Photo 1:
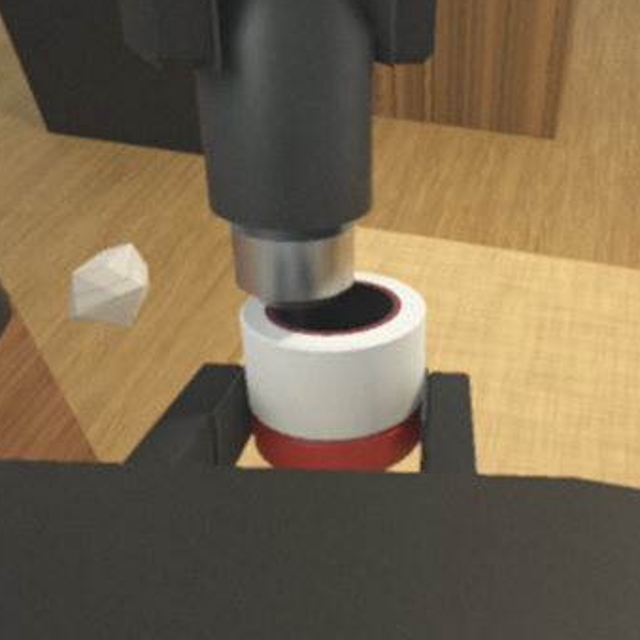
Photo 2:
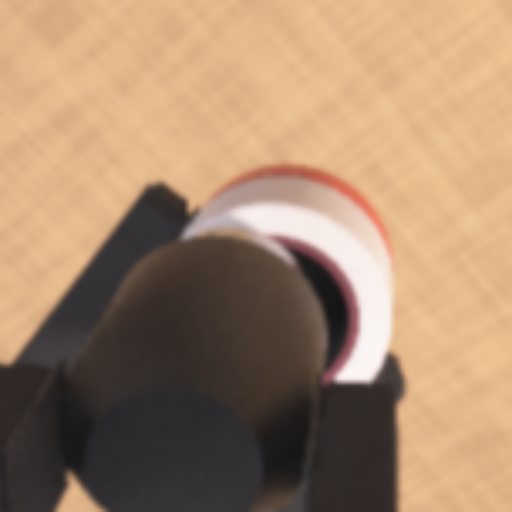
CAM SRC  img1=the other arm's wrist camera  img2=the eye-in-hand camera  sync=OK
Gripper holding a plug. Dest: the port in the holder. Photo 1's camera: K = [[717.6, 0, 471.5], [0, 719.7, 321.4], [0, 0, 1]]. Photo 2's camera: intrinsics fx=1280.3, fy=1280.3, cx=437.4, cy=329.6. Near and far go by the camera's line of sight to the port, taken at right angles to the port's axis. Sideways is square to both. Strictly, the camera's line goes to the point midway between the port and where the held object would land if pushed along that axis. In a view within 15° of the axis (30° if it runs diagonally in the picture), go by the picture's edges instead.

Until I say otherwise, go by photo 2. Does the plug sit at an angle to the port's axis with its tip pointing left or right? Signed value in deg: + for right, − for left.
-1
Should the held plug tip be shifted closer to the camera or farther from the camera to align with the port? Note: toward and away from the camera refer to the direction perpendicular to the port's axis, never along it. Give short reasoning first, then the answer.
Photo 2: tip at (233, 293), port at (273, 319)
Photo 1: tip at (296, 291), port at (334, 305)
Let g be the gap along the axis, d the offset away from photo 2's camera, and s the offset to the right in photo 2
s ≈ -5.3 mm
In photo 2 it looks -1.5 mm out along the axis: 0.34 g + 0.94 d + 0.05 s = -1.5
In photo 1 it looks 2.3 mm out along the axis: 0.91 g - 0.42 d + 0.06 s = 2.3
Solving: g = 1.9 mm, d = -2.0 mm
Answer: Farther
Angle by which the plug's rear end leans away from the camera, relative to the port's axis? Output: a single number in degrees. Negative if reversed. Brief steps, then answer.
Tip at (233, 293)
30 mm back along its center line: (197, 400)
If it were straight, that would be at (192, 390)
The difference has a component of 7.9 px farther from the camera
At about 9.82 px/mm, that's 7.9 / 9.82 = 0.8 mm
Its rear end leans asin(0.8 / 30) = 2° that way, so its tip points closer to the camera
Answer: 2
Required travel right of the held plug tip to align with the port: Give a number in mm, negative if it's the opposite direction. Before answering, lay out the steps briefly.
Tip at (233, 293), port at (273, 319)
Gap along the axis ≈ 2.0 mm
Pushed straight in, it lands at (236, 288)
Its miss has a component of 45.5 px left
Scale that way ≈ 8.58 px/mm
Offset = 45.5 / 8.58 = 5.3 mm
Answer: 5.3
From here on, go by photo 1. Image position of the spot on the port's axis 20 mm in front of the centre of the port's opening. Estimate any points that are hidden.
(328, 176)
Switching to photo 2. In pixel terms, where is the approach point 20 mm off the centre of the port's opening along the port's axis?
(253, 381)
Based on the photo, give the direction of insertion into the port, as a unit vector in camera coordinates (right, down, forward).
[-0.02, -0.33, 0.94]
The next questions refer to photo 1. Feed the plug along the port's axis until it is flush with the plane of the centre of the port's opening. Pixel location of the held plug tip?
(297, 303)
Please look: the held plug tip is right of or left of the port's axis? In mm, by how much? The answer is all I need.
Left, 5.5 mm
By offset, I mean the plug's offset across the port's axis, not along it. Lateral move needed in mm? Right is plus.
5.5 mm
